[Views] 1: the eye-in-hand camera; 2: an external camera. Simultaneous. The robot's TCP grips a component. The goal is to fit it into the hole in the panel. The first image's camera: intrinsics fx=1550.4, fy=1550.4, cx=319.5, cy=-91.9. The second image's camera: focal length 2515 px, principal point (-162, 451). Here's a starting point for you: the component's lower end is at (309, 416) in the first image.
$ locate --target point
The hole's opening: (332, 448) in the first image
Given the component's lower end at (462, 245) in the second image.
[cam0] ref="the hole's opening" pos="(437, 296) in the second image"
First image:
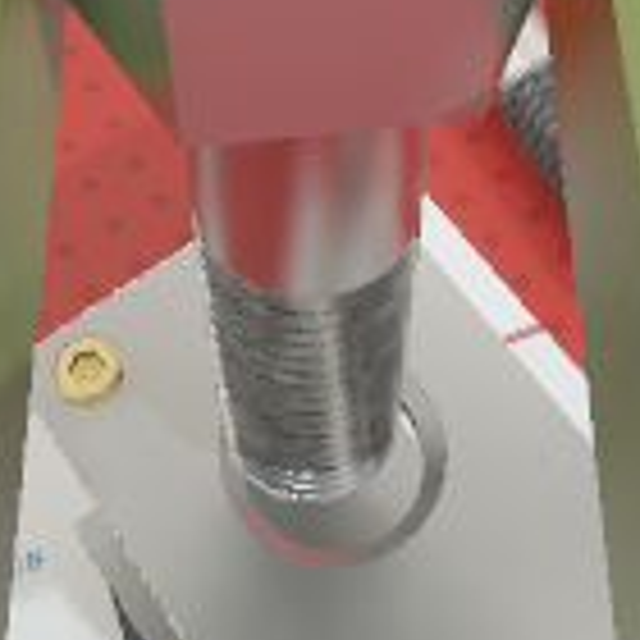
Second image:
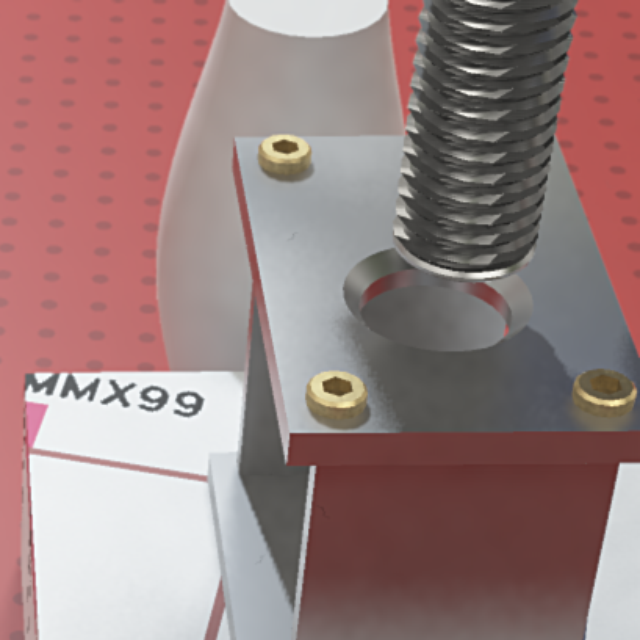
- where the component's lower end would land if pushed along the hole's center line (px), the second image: (454, 303)
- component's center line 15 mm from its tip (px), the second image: (480, 127)
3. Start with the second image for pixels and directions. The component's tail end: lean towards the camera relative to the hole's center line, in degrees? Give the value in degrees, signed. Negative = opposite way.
0
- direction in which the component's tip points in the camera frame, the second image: [0.03, 0.78, 0.62]
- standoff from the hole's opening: 8 mm
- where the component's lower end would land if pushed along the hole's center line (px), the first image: (309, 447)
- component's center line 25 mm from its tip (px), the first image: (308, 296)
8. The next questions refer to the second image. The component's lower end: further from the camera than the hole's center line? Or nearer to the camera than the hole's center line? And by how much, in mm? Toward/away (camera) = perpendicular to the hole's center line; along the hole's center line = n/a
1 mm nearer
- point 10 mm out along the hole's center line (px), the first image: (333, 408)
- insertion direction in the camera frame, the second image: [0.03, 0.78, 0.62]
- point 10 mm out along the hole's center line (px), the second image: (448, 221)
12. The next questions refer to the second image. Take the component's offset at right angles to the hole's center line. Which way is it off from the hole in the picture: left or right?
Right
